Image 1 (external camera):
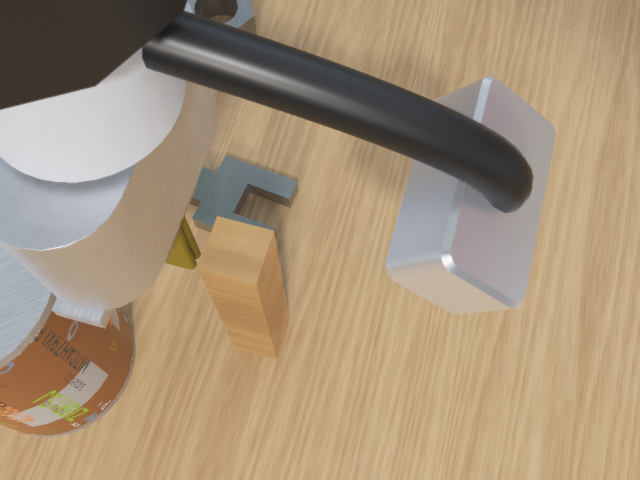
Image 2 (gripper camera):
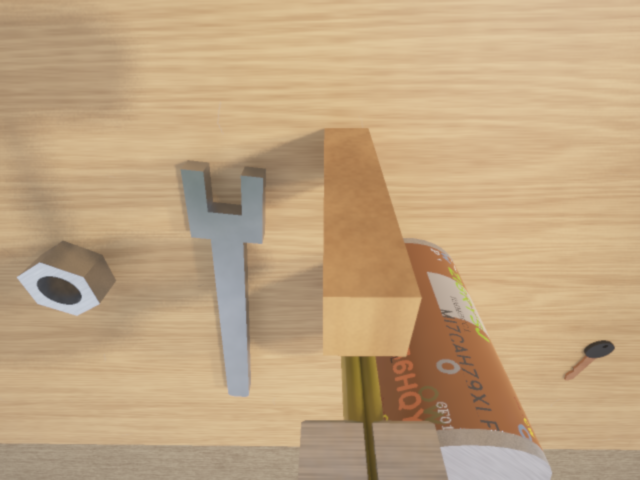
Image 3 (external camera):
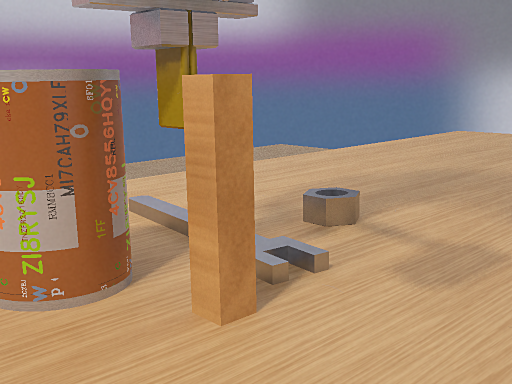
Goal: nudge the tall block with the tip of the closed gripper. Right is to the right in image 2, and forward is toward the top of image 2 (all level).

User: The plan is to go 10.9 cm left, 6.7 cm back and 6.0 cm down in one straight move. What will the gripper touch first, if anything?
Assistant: Nothing
